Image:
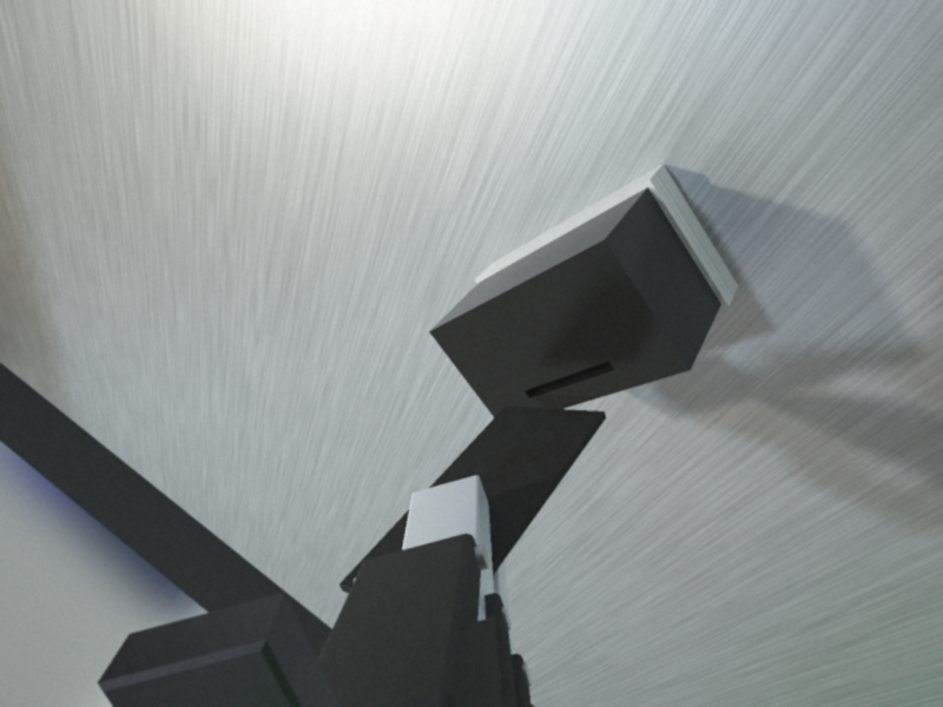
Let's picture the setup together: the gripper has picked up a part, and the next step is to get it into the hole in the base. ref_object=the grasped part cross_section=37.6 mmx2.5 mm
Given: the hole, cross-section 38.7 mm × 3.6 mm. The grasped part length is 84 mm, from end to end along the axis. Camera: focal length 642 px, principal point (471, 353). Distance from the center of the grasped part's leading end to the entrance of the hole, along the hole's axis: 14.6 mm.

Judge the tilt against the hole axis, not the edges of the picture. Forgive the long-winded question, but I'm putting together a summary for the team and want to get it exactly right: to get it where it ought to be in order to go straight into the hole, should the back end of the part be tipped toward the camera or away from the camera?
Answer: Away

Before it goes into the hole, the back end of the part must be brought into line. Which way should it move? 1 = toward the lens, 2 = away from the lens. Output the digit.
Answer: 2

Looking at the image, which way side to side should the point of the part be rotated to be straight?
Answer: Left

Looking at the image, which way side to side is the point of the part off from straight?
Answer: Right
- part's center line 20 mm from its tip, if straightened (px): (526, 451)

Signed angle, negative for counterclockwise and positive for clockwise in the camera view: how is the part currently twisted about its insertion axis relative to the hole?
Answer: 19°

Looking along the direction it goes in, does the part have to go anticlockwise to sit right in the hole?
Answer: Yes
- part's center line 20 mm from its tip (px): (523, 447)
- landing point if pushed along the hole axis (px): (570, 385)
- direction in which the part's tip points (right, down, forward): [0.54, -0.49, 0.68]

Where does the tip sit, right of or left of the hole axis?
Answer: right

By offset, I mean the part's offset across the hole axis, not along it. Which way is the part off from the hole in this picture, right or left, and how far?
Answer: Right, 2.0 mm
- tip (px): (553, 411)
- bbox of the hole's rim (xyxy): [524, 361, 614, 398]
